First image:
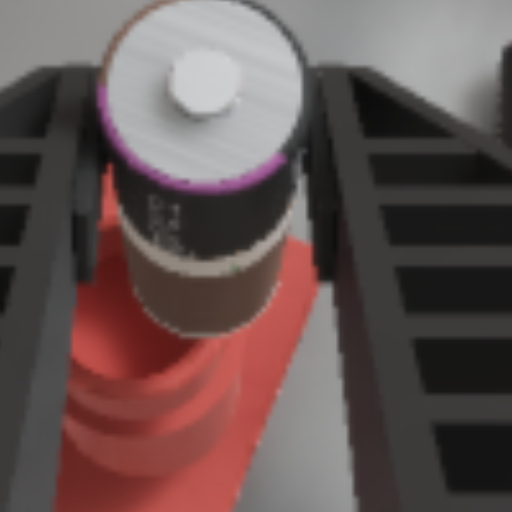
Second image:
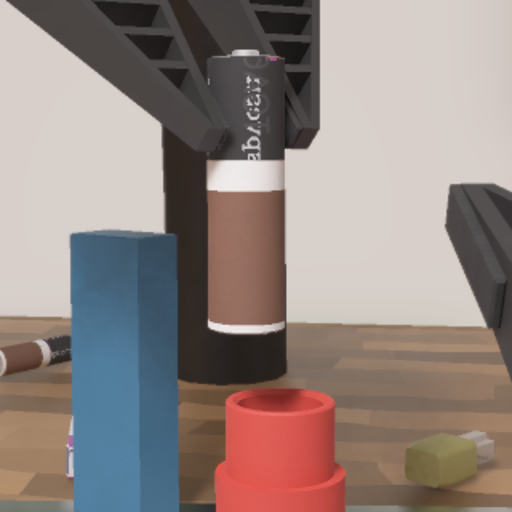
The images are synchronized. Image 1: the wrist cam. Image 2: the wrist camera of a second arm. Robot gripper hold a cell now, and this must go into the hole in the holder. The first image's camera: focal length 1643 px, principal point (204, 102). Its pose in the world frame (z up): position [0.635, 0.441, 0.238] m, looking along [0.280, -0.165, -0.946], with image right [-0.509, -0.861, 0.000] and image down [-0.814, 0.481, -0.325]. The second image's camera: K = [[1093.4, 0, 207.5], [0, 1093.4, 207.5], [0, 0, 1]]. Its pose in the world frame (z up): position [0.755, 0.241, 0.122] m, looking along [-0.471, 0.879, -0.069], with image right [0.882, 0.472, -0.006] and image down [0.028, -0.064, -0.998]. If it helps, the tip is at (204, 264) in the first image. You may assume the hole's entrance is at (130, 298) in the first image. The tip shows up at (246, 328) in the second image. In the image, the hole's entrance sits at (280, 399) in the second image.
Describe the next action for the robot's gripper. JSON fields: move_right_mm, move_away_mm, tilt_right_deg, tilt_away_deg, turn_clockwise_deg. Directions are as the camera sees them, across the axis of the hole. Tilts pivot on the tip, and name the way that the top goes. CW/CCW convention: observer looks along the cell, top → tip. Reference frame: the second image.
{"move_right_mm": 6.3, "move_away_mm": 4.5, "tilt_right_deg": 0, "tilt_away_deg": 0, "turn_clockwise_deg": 0}
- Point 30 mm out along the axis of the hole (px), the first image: (115, 224)
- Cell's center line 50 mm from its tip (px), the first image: (204, 88)
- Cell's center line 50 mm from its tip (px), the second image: (245, 57)
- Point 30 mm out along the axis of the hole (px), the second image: (279, 243)
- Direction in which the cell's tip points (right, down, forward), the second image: [0.01, 1.00, 0.07]
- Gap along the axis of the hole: 14.6 mm
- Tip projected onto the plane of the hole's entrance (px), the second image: (246, 405)
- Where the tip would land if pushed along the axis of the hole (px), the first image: (204, 297)
